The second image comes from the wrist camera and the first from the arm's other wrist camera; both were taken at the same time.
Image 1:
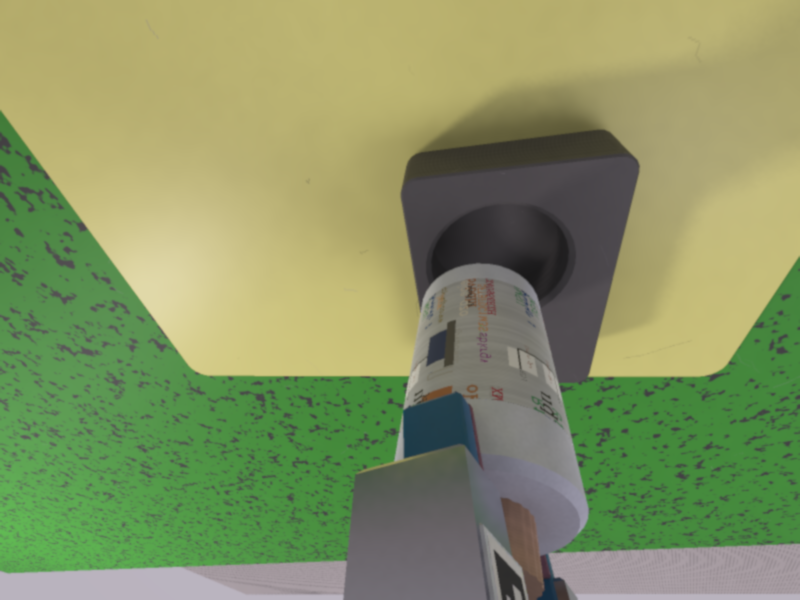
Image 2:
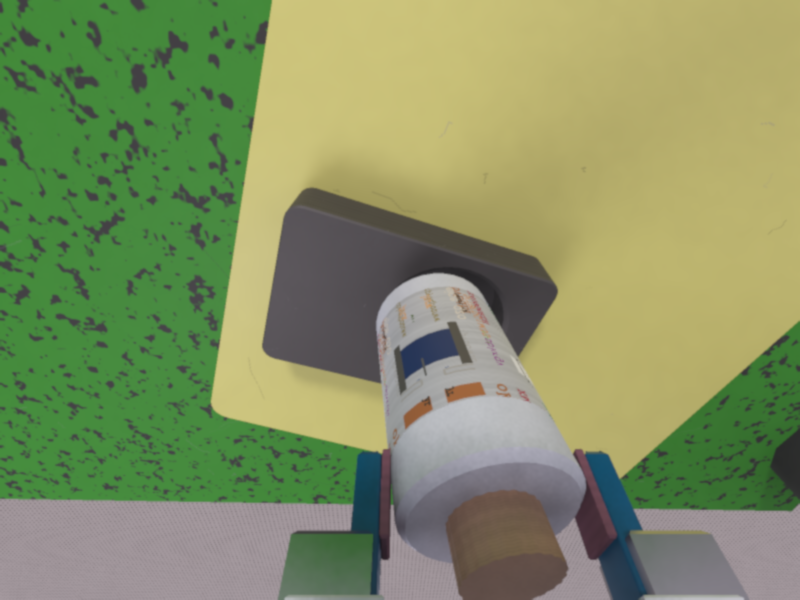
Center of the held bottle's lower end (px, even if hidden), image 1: (478, 310)
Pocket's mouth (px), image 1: (498, 268)
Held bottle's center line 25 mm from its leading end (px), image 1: (479, 356)
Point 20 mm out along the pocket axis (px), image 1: (504, 302)
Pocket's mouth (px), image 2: (444, 324)
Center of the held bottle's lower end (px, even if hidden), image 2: (431, 320)
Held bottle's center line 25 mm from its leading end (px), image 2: (445, 363)
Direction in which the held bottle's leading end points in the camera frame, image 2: [-0.11, -0.52, 0.85]
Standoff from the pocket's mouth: 13 mm
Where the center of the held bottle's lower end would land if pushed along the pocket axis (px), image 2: (429, 303)
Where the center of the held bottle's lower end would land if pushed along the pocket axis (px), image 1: (476, 289)
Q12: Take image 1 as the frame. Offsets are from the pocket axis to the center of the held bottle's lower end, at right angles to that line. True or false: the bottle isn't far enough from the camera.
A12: False
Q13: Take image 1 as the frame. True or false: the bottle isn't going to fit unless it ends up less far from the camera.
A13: True
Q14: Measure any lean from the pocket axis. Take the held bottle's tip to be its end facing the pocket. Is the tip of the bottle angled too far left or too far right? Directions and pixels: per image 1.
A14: Too far right
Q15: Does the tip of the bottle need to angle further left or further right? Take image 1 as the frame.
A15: Further left
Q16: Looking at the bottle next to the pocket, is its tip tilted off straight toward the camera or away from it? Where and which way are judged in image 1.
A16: Its tip is tilted off away from the camera.
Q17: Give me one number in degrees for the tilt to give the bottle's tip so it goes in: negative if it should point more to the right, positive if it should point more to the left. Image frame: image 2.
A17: -6°
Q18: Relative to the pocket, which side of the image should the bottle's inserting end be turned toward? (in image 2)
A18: Right
